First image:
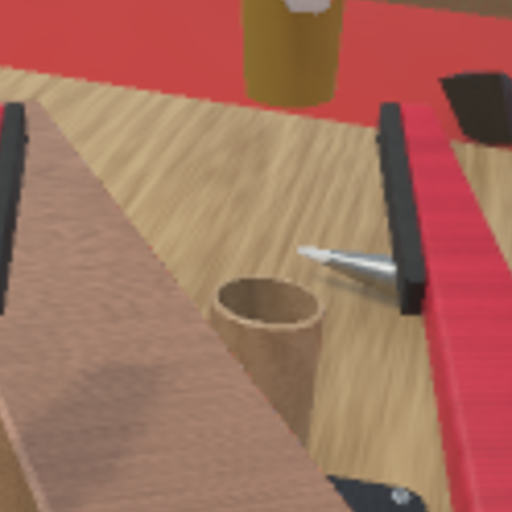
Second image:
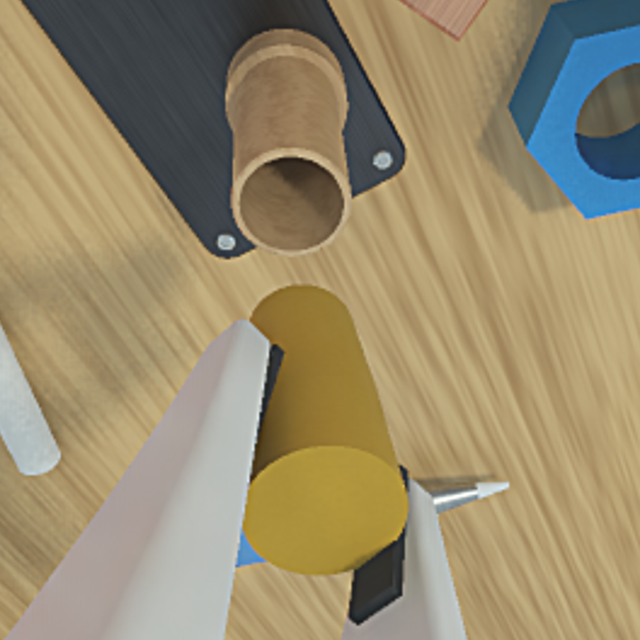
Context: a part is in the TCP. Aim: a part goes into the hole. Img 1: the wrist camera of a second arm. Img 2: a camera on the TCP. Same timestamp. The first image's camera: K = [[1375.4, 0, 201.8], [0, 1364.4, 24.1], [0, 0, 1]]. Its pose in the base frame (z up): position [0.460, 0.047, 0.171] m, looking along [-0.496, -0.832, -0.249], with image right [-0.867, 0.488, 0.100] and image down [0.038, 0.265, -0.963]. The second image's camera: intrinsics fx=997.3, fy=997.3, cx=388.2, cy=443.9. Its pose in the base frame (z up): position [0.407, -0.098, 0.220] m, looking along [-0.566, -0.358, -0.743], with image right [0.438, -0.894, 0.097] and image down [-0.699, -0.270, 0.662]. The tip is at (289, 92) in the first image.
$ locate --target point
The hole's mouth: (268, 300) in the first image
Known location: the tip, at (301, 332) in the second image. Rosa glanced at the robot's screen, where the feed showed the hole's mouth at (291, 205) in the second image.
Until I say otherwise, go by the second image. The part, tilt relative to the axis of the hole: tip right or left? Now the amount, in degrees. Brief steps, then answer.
Tip at (301, 332)
30 mm back along its center line: (318, 460)
If it were straight, that would be at (309, 479)
The difference has a component of 10.0 px right
At about 8.57 px/mm, that's 10.0 / 8.57 = 1.2 mm
Its back end leans asin(1.2 / 30) = 2° that way, so its tip points left
So: Left, 2°
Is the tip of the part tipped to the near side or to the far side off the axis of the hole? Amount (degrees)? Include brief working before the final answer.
Tip at (301, 332)
30 mm back along its center line: (318, 460)
If it were straight, that would be at (309, 479)
The difference has a component of 18.3 px to the near side
At about 6.25 px/mm, that's 18.3 / 6.25 = 2.9 mm
Its back end leans asin(2.9 / 30) = 6° that way, so its tip points to the far side
So: Far side, 6°
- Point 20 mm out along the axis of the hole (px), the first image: (281, 193)
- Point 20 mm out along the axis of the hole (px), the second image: (295, 268)
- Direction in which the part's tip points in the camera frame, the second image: [-0.14, -0.58, 0.80]
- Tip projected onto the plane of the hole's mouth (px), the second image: (293, 201)
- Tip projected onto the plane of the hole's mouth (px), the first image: (264, 300)
